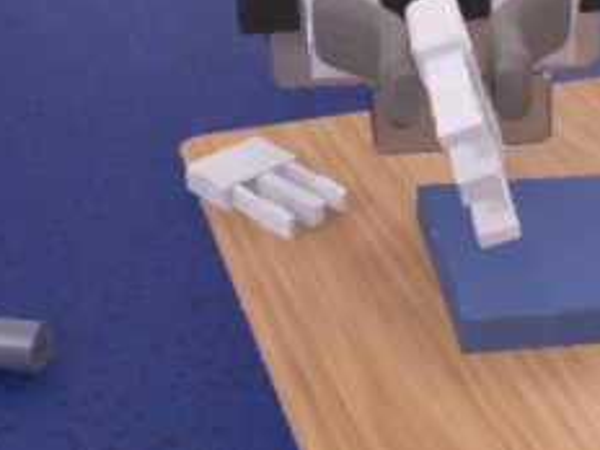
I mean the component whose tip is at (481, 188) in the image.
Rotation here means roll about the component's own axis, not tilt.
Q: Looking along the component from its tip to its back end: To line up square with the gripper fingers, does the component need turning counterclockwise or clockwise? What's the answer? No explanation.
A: Clockwise

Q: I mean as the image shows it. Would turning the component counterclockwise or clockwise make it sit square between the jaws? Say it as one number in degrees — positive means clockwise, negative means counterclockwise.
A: 17

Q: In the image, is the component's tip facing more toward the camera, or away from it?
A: Toward
